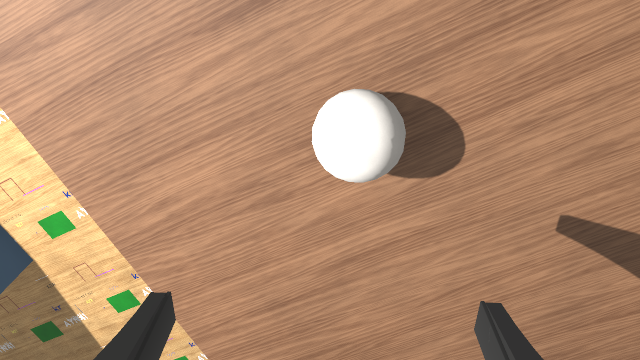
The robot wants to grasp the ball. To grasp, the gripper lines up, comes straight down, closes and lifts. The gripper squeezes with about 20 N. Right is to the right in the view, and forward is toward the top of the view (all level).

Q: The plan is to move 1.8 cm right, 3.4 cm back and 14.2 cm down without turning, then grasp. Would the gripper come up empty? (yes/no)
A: yes

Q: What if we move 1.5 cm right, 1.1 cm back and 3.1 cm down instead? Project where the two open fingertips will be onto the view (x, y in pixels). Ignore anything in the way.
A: (243, 270) and (488, 278)
